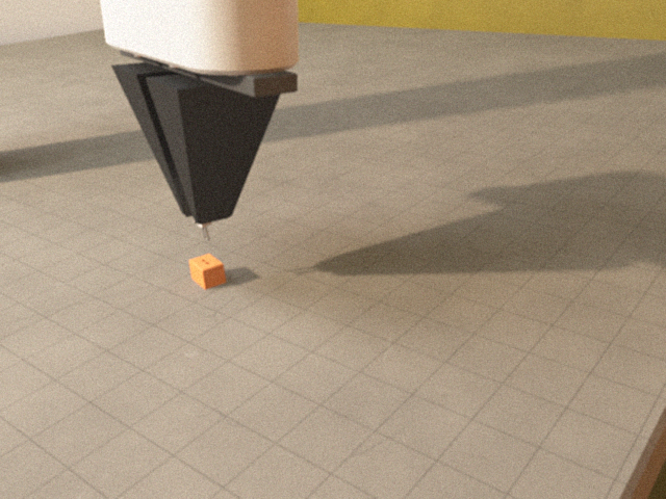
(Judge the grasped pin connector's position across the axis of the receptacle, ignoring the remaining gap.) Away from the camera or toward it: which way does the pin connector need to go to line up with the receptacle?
away

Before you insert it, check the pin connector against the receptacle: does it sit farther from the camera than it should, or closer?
Closer

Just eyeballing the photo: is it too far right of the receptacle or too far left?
It's too far right.

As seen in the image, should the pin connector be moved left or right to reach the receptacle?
Left

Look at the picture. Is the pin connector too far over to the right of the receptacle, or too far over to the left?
right
